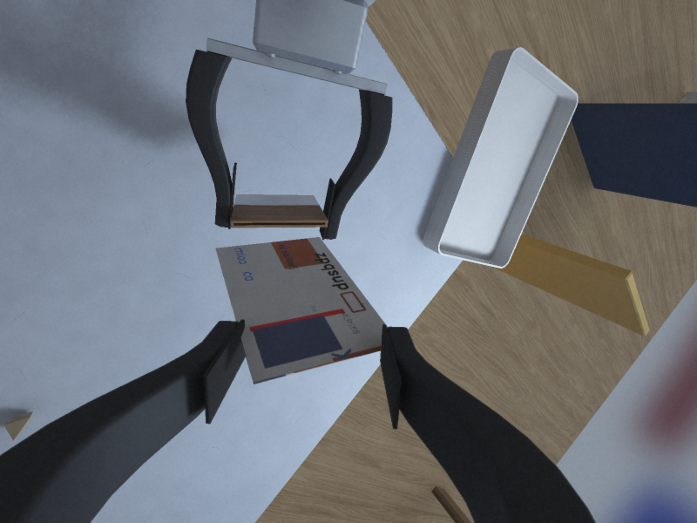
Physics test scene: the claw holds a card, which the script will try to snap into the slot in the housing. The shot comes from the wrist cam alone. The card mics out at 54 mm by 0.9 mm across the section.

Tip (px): [270, 242]
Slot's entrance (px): [280, 223]
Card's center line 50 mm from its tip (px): [300, 300]
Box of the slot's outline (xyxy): [234, 222, 323, 225]
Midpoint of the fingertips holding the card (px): [313, 340]
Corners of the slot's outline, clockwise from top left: [234, 223], [323, 222], [323, 224], [235, 225]
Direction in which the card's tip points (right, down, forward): [-0.41, -0.51, 0.75]
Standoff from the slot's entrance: 32.4 mm
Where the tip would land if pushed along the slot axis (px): [269, 224]
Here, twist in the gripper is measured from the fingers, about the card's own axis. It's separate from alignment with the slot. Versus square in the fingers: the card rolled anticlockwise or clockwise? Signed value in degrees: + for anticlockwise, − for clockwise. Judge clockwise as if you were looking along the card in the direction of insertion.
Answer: -4
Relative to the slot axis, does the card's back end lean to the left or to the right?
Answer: Right
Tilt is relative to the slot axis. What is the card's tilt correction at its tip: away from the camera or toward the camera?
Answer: The tip needs 10° away from the camera.
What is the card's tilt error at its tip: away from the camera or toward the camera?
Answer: The tip is off by 10° toward the camera.
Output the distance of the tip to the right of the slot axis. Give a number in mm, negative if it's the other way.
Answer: -6.7
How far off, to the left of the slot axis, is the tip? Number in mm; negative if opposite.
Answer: 6.7
